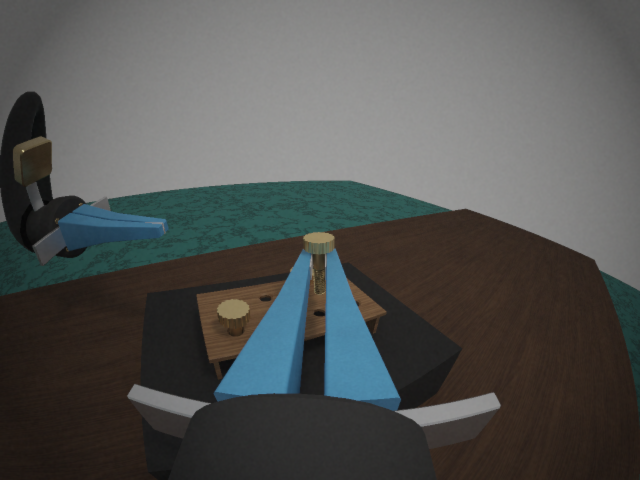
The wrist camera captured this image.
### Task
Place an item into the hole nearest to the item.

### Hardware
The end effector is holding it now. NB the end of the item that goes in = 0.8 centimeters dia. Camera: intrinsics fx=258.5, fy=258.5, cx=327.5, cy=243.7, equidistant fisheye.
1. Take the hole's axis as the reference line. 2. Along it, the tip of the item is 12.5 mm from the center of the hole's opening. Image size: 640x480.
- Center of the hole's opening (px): (319,311)
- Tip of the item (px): (319,291)
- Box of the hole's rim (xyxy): [313, 307, 325, 315]
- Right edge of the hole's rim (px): (325,312)
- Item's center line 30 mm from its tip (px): (319,251)
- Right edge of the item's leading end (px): (325,292)
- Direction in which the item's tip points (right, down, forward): [0.00, 0.93, 0.38]
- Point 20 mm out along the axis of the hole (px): (322,286)
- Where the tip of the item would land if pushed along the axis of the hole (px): (318,306)
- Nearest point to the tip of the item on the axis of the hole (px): (321,296)

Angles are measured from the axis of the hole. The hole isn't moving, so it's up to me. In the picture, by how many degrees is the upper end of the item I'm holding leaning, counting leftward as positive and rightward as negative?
5.8°

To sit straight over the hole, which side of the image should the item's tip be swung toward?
Left

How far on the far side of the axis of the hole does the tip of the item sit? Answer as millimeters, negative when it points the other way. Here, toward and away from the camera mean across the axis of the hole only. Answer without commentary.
5.5

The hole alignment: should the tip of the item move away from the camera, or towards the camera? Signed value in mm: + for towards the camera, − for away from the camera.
5.5
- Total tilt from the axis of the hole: 5.8°
